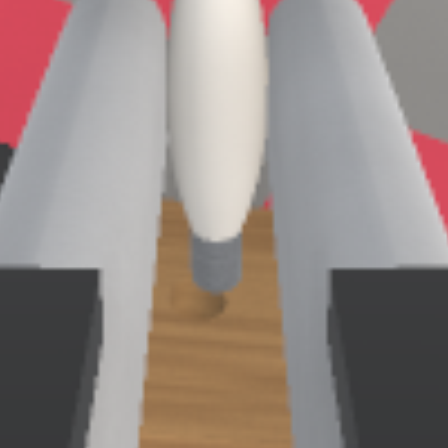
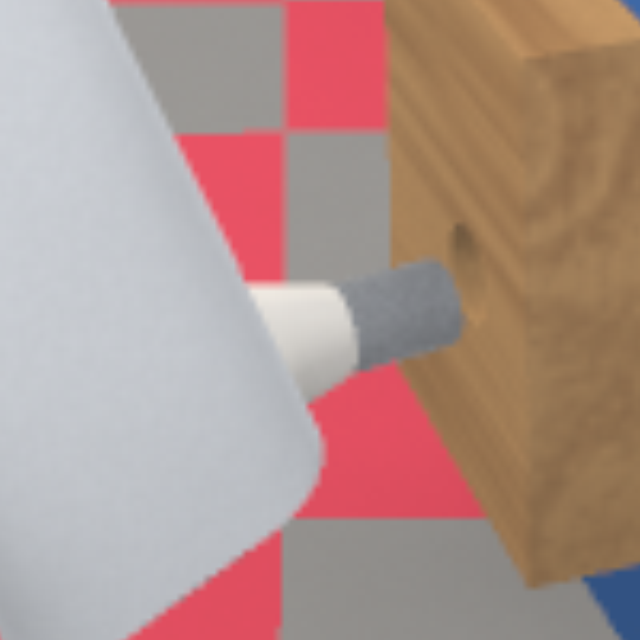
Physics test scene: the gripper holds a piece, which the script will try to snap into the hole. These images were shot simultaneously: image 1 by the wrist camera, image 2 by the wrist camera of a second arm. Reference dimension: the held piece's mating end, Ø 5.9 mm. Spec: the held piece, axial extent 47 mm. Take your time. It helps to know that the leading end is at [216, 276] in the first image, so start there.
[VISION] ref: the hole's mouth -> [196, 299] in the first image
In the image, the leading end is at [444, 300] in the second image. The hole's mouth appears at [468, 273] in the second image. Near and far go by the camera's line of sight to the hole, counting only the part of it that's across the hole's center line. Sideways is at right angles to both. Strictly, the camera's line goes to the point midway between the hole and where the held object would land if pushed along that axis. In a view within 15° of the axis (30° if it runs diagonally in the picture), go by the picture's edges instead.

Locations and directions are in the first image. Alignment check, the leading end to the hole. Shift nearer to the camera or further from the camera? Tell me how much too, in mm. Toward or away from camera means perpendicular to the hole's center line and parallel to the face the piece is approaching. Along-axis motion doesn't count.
Nearer, 3.4 mm
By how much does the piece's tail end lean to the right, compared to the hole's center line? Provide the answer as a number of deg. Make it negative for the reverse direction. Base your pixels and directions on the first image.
-7
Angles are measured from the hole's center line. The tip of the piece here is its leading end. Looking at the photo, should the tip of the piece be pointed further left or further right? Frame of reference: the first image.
It should be pointed further left.
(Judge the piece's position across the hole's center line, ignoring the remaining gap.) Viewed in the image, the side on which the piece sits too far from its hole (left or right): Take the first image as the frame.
Right
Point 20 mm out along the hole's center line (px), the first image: [218, 170]
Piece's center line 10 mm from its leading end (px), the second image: [317, 336]
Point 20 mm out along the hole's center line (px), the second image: [195, 326]
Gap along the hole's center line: 1.1 mm
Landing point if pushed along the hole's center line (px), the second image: [458, 297]
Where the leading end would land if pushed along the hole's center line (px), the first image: [215, 282]
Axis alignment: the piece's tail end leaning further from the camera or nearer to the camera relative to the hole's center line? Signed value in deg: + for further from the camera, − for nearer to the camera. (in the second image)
-6
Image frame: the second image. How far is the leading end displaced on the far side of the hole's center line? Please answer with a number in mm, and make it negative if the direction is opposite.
+3.6
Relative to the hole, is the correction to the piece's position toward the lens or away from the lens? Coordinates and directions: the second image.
Toward the lens
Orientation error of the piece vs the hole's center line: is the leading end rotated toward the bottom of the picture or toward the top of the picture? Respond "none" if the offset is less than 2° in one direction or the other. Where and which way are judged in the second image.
Up
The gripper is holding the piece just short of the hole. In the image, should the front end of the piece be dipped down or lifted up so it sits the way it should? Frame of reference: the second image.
down
